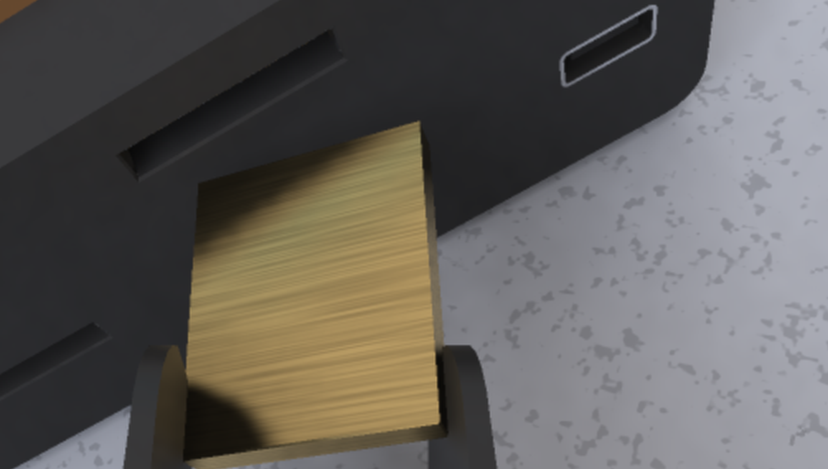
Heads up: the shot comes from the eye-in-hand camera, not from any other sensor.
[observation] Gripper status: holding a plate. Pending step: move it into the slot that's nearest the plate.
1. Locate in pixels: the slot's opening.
[232, 107]
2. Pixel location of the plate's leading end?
[310, 163]
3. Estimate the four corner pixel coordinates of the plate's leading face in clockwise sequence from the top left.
[198, 181], [419, 119], [429, 143], [215, 201]
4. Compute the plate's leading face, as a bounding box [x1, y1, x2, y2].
[198, 119, 429, 201]
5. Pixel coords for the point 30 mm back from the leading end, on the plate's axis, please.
[310, 398]
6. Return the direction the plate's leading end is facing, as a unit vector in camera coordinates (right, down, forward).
[0.00, -0.91, 0.41]
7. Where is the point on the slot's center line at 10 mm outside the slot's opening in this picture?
[260, 166]
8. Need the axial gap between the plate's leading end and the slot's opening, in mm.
7.7 mm
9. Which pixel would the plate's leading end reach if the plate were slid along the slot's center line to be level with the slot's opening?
[287, 120]
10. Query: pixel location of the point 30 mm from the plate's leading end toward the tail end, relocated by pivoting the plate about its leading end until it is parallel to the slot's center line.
[417, 365]
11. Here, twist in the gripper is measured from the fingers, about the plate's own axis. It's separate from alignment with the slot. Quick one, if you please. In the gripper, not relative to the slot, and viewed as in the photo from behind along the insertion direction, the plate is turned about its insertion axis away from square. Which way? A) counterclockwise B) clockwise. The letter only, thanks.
A
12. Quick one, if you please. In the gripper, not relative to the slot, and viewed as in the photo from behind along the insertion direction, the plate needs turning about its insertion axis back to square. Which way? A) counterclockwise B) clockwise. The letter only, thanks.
B
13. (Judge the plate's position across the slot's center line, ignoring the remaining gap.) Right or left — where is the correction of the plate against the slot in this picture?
Left
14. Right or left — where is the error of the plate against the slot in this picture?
Right
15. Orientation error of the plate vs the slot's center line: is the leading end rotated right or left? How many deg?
Right, 22°
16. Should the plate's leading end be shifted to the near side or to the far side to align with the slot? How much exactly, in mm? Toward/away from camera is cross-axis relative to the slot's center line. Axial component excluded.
Near side, 5.9 mm
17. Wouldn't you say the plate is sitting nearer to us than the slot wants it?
No
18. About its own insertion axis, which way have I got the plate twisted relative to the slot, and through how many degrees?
Counterclockwise, through 4 degrees.
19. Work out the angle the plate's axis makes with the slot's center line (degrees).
22°
